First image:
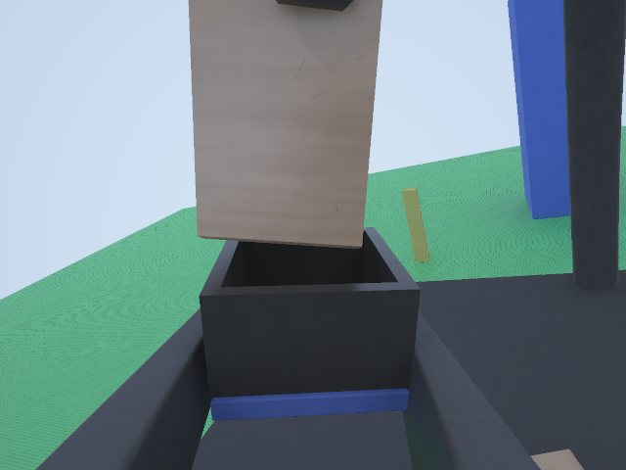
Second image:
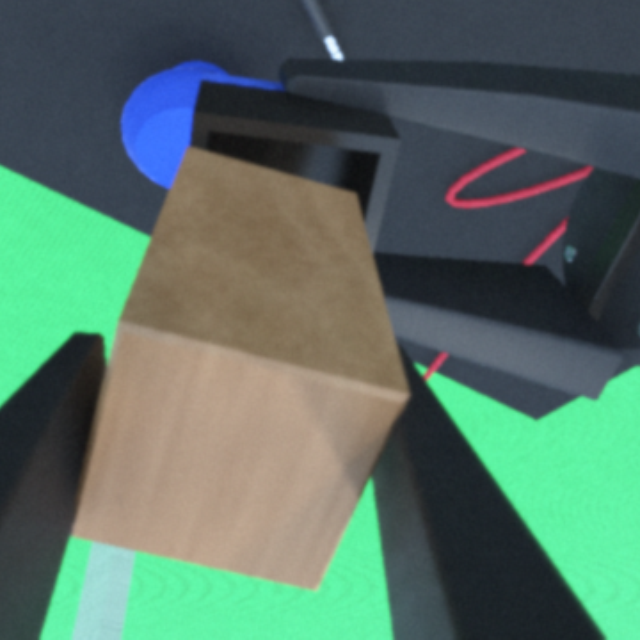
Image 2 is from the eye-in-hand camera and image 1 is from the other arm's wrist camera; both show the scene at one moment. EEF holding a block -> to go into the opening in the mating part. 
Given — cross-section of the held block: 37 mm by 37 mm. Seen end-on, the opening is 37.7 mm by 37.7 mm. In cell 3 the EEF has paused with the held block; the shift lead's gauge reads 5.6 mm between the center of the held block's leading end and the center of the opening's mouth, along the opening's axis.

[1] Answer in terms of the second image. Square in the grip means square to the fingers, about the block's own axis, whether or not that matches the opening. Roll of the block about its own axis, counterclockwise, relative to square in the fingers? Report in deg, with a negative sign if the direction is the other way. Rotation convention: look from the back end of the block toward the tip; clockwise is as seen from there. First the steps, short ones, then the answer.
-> Across its tip, its midline runs from [171, 223] to [324, 264]
Square in the fingers, that would run from [169, 240] to [328, 246]
So it's rolled about 14° clockwise
Answer: -14
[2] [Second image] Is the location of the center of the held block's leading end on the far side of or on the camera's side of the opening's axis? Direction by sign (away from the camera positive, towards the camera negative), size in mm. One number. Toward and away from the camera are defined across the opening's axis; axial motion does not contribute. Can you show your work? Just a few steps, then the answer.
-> The second image: tip at [248, 243], opening at [281, 219]
The first image: tip at [290, 225], opening at [307, 253]
Let g be the gap along the axis, d the offset away from the second image's camera, and s the offset to the right in the second image
s ≈ -7.6 mm
In the second image it looks 4.9 mm out along the axis: 0.46 g + 0.89 d + 0.05 s = 4.9
In the first image it looks 7.7 mm out along the axis: 0.94 g - 0.07 d - 0.34 s = 7.7
Solving: g = 5.7 mm, d = 3.0 mm
Answer: 3.0
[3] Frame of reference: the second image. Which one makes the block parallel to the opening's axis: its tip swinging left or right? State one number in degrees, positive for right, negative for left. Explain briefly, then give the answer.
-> Tip at [248, 243]
50 mm back along its center line: [235, 385]
If it were straight, that would be at [245, 399]
The difference has a component of 9.9 px left
At about 6.39 px/mm, that's 9.9 / 6.39 = 1.5 mm
Its back end leans asin(1.5 / 50) = 2° that way, so its tip points right
Answer: -2
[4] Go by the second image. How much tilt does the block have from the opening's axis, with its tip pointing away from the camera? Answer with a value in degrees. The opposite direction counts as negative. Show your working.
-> Tip at [248, 243]
50 mm back along its center line: [235, 385]
If it were straight, that would be at [245, 399]
The difference has a component of 13.5 px towards the camera
At about 4.95 px/mm, that's 13.5 / 4.95 = 2.7 mm
Its back end leans asin(2.7 / 50) = 3° that way, so its tip points away from the camera
Answer: 3
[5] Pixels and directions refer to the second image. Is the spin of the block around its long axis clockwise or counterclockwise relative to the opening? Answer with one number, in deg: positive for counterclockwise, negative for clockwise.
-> -8
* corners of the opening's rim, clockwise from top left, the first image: [241, 232], [365, 230], [398, 282], [220, 287]
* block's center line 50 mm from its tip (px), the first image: [296, 18]
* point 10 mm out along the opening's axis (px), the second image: [283, 240]
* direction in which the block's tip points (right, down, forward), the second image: [0.02, -0.41, 0.91]
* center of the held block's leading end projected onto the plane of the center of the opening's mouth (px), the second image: [248, 231]
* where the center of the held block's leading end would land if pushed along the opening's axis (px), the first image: [290, 244]
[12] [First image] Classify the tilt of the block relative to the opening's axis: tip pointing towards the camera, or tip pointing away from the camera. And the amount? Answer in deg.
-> towards, 2°
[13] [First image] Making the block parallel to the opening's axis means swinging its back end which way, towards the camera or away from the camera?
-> towards
